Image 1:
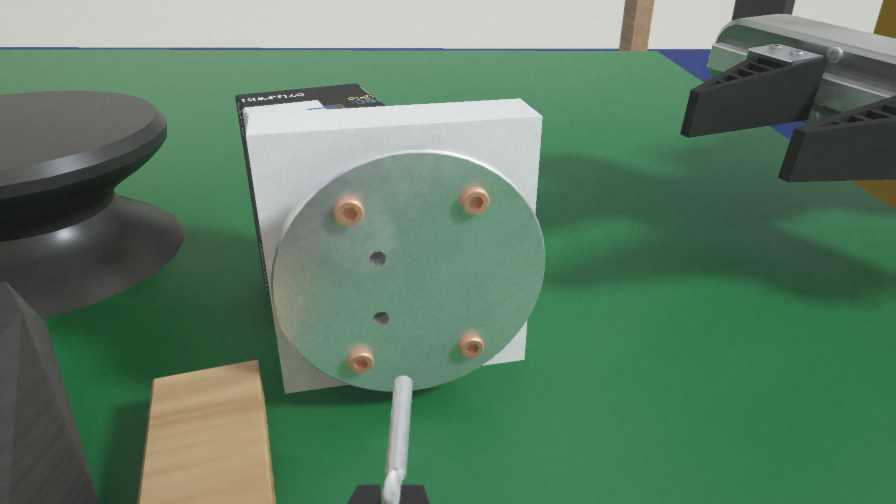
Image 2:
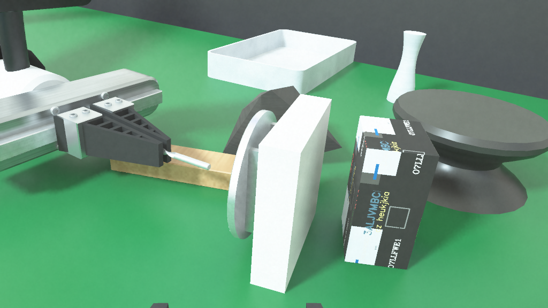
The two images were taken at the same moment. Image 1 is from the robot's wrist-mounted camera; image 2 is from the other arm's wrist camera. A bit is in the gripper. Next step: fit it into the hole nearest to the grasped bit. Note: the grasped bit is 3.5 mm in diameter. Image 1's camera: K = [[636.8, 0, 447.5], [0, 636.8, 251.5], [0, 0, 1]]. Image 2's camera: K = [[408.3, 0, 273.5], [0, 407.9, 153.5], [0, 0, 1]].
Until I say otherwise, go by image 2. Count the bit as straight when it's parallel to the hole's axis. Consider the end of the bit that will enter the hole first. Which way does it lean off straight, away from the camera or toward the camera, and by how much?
Toward the camera, 11.5°
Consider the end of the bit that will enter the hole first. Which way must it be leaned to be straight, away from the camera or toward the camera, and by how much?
Away from the camera, 11.5°
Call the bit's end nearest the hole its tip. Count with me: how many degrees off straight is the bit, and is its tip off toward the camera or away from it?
11.5 degrees, toward the camera.
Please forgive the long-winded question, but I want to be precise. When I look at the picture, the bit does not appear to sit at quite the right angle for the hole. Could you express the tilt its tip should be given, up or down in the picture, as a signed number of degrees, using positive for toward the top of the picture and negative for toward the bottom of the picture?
+5.5°
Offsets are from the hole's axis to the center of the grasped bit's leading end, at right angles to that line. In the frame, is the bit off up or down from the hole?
up
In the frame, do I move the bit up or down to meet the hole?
down
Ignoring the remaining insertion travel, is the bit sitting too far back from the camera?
No.
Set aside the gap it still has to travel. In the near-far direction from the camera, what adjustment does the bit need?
Move it farther from the camera.
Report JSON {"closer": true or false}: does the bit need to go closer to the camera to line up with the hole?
{"closer": false}
